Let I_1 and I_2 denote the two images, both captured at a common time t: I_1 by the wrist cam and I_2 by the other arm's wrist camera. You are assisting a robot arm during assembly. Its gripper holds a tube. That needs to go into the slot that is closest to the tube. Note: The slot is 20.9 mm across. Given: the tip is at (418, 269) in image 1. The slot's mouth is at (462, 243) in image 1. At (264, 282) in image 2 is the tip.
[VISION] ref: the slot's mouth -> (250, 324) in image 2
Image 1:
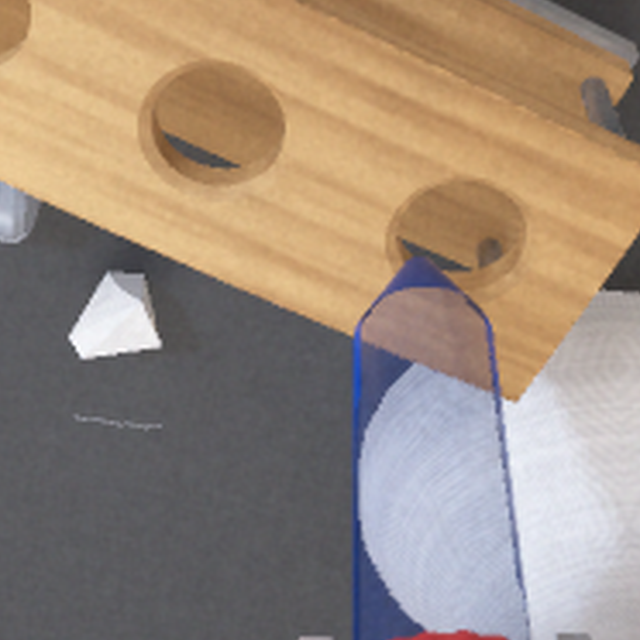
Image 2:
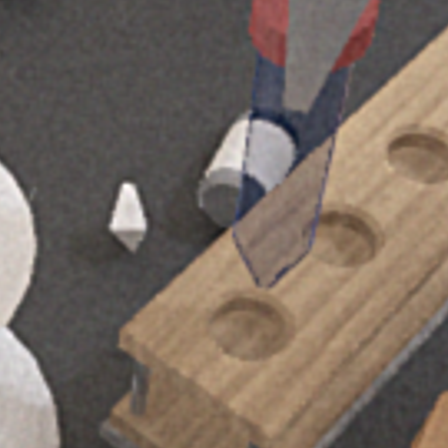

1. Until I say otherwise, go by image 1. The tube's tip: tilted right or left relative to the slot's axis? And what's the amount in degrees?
0.4 degrees left
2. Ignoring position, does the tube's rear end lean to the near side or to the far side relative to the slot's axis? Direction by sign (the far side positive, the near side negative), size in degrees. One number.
3.1
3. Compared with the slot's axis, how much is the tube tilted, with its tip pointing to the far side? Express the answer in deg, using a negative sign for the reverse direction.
-3.1
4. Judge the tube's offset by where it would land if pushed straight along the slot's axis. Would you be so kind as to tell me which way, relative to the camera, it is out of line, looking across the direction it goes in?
Toward the camera
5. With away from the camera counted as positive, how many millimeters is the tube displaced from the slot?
-1.8 mm
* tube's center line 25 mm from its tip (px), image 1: (425, 374)
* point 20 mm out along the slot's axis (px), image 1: (469, 314)
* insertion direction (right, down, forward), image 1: [0.00, -0.40, 0.92]
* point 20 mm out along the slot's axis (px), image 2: (263, 276)
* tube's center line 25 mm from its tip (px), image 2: (276, 217)
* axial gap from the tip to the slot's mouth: 9.5 mm
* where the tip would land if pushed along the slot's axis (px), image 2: (258, 304)
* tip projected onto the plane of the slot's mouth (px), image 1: (417, 237)
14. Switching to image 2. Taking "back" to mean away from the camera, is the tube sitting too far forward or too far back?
too far back
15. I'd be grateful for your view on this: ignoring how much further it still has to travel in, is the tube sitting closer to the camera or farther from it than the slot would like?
farther
